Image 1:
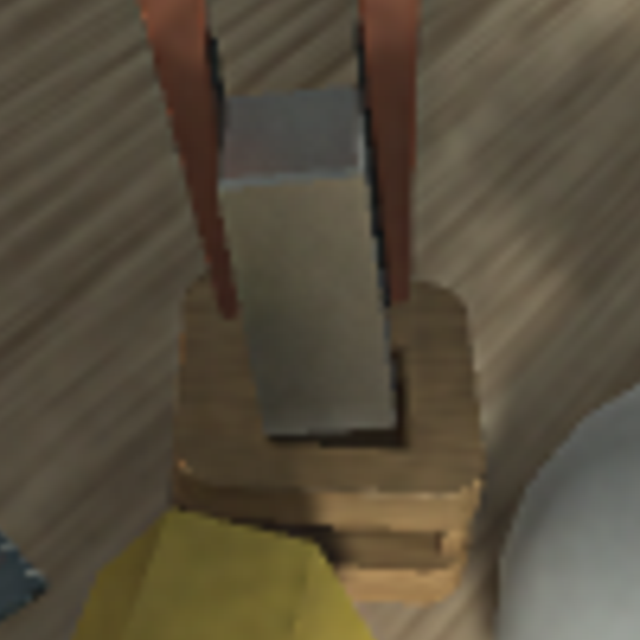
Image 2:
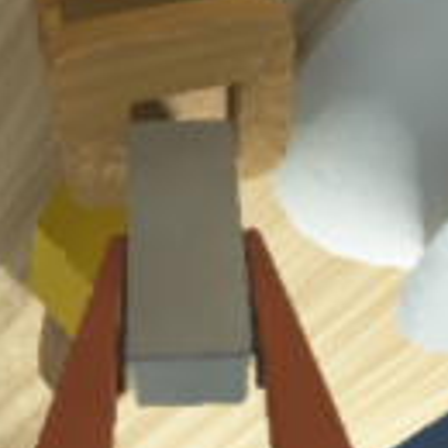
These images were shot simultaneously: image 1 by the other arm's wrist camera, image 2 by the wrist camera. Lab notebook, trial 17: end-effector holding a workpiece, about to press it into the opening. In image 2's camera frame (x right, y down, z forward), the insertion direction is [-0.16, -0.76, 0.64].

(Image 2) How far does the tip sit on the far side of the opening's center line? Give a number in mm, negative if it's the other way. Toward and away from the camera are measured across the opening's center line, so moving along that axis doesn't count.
1.4
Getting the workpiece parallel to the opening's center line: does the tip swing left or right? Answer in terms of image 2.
left
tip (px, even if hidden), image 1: (329, 386)
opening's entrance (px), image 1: (338, 392)
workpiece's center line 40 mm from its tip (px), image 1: (298, 185)
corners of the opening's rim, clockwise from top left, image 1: (273, 341), (400, 348), (407, 446), (271, 438)
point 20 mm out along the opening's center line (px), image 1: (350, 296)
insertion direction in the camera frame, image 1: [-0.06, 0.81, 0.58]
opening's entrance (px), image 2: (185, 132)
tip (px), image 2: (181, 150)
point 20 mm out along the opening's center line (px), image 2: (211, 212)
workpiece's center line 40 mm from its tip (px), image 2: (188, 333)
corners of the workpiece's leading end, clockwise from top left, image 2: (133, 122), (227, 117), (226, 176), (139, 180)
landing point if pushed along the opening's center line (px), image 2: (178, 139)
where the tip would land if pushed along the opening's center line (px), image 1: (328, 399)
